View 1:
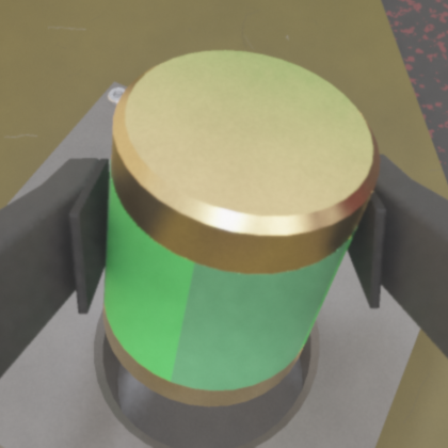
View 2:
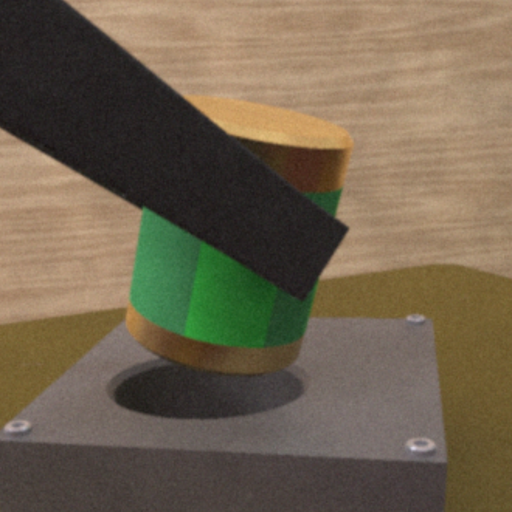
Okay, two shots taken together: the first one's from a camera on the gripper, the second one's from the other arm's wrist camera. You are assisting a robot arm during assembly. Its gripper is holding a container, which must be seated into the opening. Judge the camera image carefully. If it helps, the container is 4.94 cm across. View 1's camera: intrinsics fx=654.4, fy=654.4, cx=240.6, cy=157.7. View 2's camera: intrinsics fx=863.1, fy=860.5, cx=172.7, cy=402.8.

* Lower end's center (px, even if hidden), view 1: (205, 313)
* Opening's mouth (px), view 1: (207, 338)
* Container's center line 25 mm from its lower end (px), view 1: (221, 249)
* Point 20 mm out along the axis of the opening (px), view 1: (204, 306)
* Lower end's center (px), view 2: (211, 340)
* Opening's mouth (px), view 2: (207, 382)
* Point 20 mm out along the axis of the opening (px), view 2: (204, 314)
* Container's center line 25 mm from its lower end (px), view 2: (229, 255)
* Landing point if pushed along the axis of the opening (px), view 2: (213, 381)
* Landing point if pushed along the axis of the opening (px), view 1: (207, 332)
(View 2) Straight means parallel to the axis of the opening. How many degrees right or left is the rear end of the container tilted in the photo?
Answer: 13° right.
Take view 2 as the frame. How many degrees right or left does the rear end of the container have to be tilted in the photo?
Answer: 13° left.
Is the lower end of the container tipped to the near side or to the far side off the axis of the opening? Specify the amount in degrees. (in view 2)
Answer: 6° to the far side
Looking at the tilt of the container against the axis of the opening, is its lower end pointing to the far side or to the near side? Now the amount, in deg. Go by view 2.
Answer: 6° to the far side
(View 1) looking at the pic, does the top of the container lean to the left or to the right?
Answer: right
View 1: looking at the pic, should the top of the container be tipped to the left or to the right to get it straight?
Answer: left
